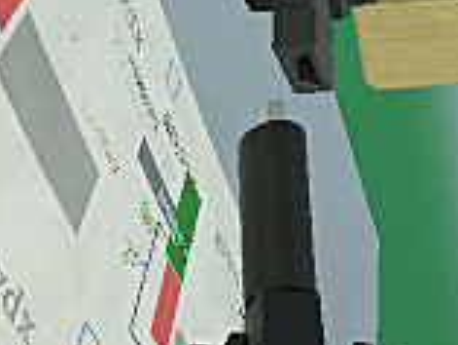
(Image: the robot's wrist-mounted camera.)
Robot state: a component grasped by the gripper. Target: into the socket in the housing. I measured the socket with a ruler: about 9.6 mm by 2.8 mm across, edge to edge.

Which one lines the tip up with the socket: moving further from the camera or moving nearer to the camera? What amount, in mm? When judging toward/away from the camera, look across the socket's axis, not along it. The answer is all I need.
nearer, 1.0 mm
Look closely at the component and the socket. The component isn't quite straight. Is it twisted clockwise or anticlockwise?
clockwise
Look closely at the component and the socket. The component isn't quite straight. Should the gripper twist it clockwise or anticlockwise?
anticlockwise
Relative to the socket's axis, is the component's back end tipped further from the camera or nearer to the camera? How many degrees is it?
nearer, 1.8°
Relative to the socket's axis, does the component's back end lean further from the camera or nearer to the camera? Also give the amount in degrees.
nearer, 1.8°
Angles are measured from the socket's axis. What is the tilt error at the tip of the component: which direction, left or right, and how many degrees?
Left, 2.5°
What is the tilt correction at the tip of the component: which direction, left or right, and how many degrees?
Right, 2.5°
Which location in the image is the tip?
(270, 110)
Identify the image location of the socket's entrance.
(304, 72)
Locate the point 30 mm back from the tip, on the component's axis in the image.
(282, 335)
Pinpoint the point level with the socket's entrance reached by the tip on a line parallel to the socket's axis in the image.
(270, 75)
